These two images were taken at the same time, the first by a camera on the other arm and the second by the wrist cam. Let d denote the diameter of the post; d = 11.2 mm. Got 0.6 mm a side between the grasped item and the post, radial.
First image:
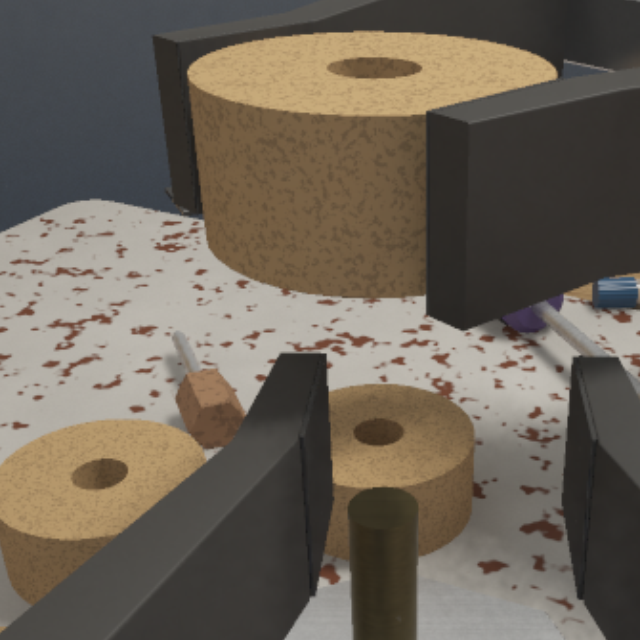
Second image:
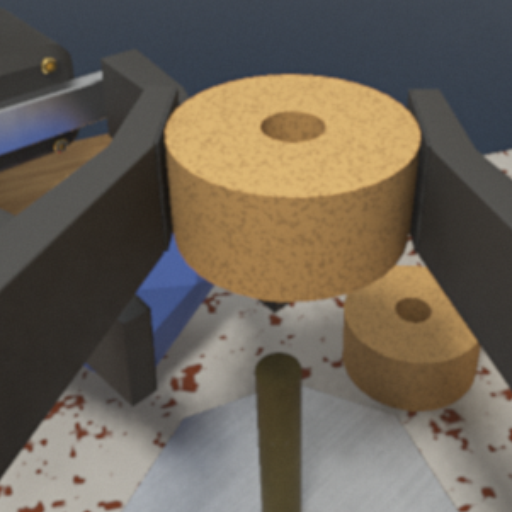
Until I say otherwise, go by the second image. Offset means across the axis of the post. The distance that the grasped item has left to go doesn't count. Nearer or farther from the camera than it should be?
nearer
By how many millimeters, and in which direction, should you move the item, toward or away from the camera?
3.2 mm away from the camera
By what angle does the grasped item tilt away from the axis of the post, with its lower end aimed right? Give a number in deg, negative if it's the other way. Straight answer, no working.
-1
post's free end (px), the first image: [383, 507]
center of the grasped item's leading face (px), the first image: [378, 229]
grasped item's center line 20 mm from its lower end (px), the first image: [374, 83]
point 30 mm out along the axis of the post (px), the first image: [380, 339]
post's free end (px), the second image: [278, 370]
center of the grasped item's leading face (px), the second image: [292, 222]
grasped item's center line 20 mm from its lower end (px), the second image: [293, 135]
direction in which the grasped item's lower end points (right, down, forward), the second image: [-0.02, 0.88, 0.48]
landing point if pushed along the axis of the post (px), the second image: [293, 380]
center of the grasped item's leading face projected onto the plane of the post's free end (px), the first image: [382, 489]
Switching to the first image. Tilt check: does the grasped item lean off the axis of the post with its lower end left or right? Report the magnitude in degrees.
right, 1°
